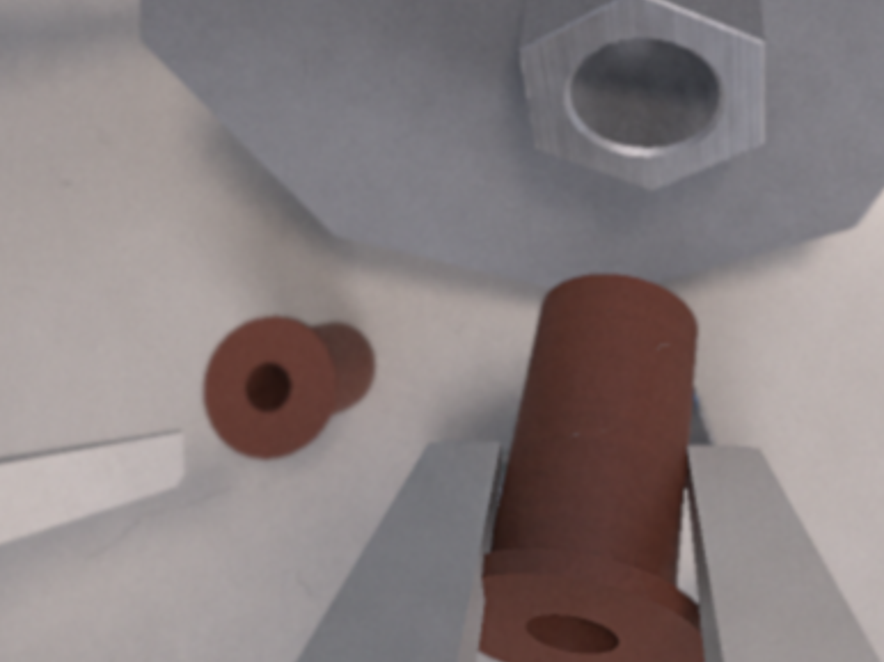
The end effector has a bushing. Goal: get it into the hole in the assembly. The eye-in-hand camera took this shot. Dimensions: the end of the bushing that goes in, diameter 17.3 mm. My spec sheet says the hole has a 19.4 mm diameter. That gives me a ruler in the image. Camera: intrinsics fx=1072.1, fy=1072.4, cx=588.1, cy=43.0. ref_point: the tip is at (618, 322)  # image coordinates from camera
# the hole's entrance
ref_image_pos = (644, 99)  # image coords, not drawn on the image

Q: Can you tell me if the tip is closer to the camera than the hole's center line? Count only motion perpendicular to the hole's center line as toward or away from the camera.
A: no
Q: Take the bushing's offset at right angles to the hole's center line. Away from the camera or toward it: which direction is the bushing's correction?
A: Toward the camera.
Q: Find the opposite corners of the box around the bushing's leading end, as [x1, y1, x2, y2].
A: [540, 273, 698, 368]
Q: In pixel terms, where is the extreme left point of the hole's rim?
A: (569, 96)
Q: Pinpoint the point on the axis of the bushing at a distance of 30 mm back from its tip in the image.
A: (575, 613)
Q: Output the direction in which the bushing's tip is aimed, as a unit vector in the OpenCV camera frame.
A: [0.15, -0.65, 0.74]
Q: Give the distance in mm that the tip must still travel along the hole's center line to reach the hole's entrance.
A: 32.2 mm
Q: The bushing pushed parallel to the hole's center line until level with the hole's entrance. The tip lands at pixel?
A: (629, 116)
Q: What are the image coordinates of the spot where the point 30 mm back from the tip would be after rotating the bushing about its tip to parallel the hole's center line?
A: (603, 613)
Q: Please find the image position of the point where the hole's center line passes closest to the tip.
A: (637, 306)
